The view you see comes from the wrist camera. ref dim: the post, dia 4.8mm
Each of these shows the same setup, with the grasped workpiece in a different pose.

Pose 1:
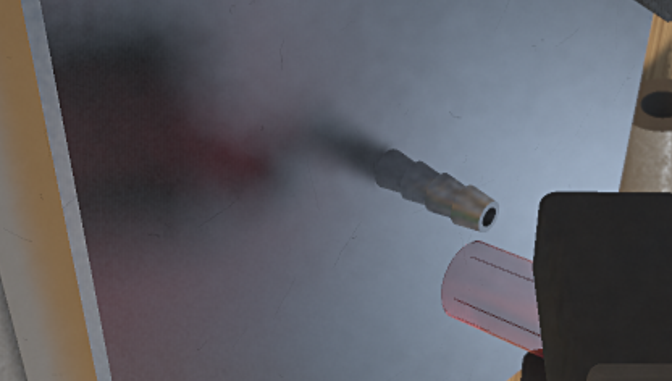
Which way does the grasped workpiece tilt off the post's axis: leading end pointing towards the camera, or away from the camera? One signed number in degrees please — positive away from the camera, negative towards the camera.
3

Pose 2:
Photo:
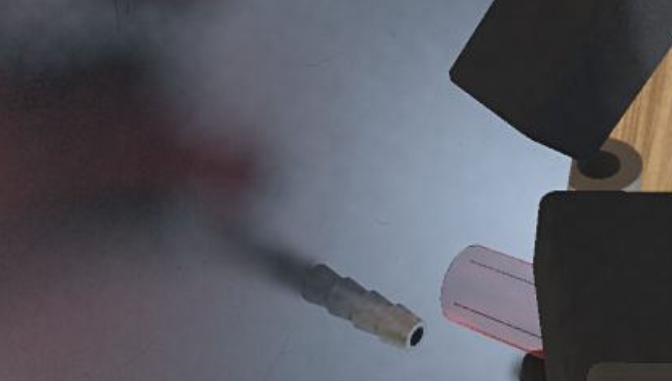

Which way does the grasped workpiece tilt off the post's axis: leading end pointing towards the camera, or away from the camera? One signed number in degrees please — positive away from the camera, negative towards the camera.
5

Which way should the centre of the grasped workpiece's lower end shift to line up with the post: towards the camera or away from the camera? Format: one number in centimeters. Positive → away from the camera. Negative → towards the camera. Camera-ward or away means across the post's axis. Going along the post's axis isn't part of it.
-0.30

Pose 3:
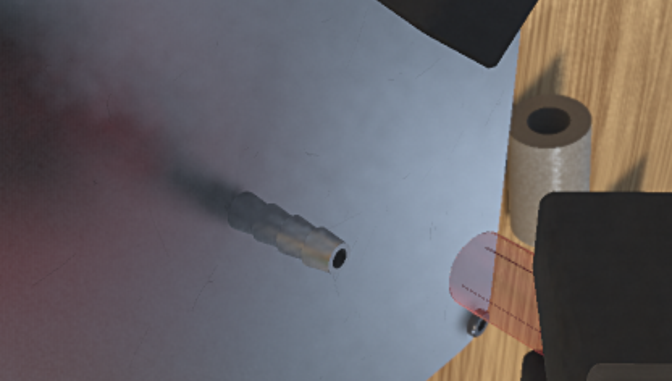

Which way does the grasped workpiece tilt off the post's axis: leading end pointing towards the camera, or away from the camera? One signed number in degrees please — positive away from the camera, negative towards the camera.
12

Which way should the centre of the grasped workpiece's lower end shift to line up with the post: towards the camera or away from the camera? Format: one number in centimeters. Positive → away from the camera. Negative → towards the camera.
-0.91

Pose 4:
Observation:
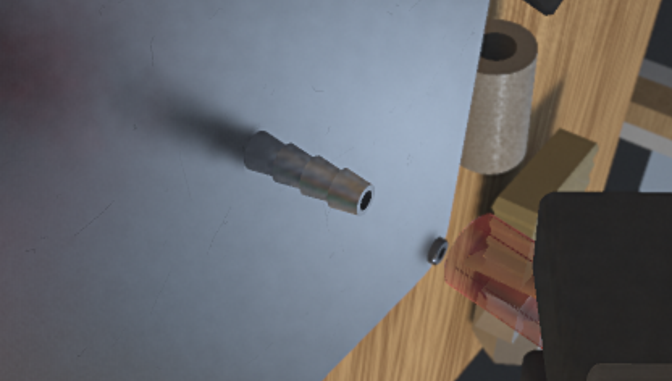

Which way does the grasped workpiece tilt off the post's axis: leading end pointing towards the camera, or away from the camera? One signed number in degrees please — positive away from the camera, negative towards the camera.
9

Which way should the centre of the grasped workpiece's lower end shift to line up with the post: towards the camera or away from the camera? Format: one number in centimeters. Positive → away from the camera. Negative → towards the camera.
-0.30

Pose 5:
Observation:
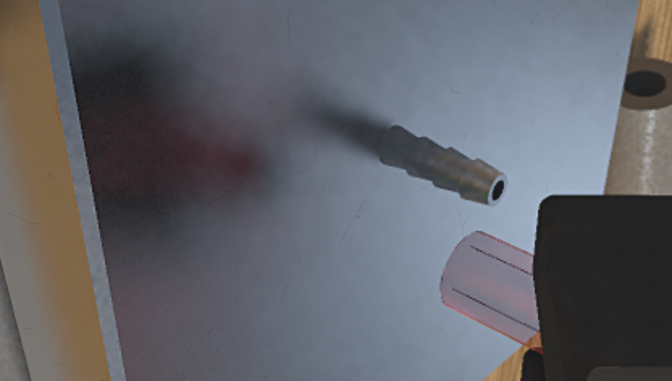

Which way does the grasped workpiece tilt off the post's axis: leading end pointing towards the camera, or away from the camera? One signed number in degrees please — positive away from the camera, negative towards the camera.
0

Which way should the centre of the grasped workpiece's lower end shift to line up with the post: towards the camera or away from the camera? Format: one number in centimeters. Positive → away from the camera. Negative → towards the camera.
0.01

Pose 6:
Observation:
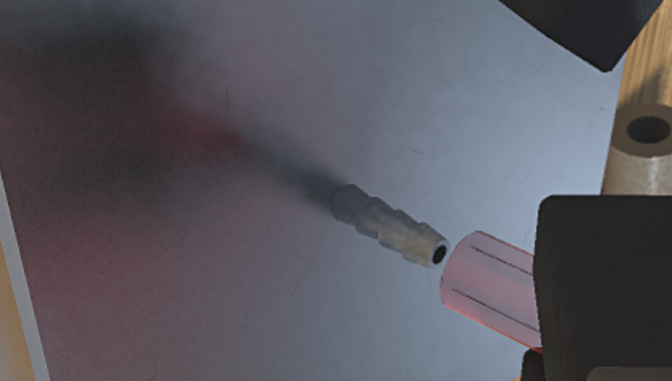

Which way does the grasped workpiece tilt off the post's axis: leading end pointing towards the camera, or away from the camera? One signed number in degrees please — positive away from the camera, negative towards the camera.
-3

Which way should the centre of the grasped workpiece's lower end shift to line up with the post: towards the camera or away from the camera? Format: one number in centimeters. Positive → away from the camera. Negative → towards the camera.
-0.01

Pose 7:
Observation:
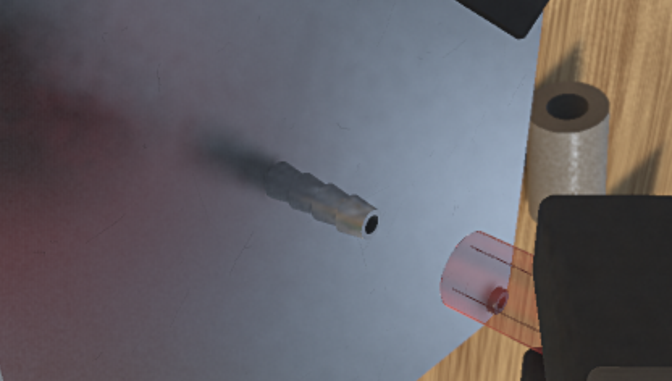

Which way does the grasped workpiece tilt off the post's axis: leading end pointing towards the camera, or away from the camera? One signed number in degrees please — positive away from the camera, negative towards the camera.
0

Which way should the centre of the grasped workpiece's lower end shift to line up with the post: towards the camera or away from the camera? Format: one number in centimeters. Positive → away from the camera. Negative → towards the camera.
0.00

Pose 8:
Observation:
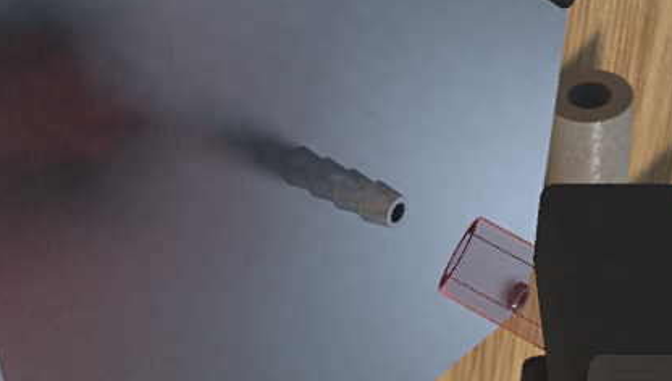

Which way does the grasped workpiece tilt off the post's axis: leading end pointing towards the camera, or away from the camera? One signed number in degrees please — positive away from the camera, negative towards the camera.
-20
